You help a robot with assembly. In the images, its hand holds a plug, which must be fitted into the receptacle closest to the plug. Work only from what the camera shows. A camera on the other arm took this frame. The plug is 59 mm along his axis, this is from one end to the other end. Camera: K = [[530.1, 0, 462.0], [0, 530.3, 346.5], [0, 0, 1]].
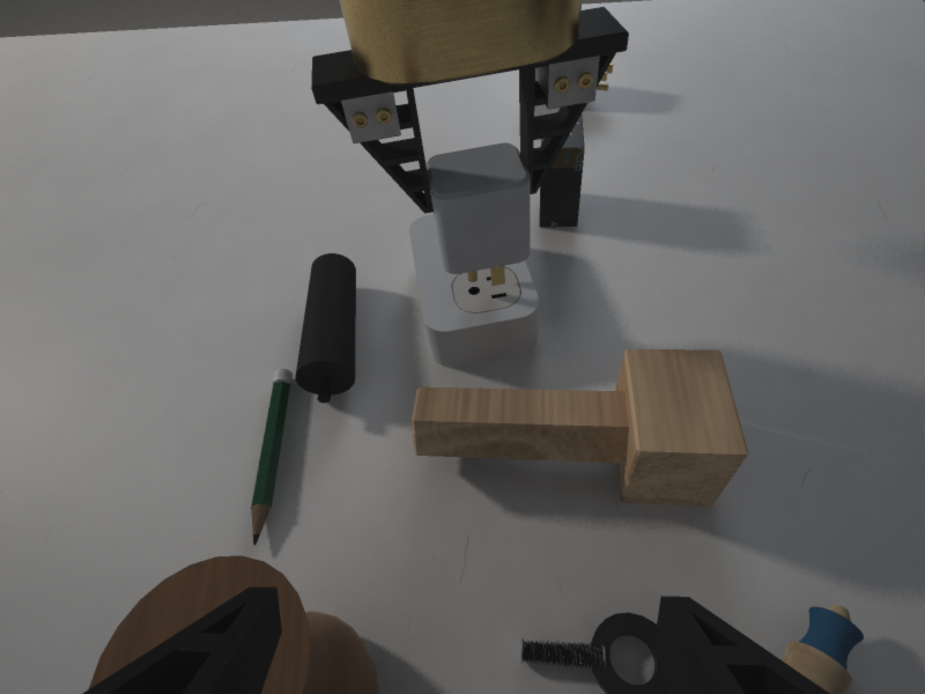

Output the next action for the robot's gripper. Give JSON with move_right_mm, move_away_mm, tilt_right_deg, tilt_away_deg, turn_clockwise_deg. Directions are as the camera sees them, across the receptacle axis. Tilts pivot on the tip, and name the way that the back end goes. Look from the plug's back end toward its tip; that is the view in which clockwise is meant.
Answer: {"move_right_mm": 0.0, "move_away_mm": 0.0, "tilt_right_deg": 0, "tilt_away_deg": 0, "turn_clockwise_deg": 0}
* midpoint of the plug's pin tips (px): [485, 277]
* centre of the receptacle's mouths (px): [486, 288]
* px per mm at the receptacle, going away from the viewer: 1.5
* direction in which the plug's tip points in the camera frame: [0.09, 0.62, 0.78]

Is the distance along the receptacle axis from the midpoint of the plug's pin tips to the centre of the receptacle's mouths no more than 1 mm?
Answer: no
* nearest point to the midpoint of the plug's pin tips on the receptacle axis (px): [485, 277]
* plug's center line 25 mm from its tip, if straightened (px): [481, 235]
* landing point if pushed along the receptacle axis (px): [486, 288]
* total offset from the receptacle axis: 0 mm
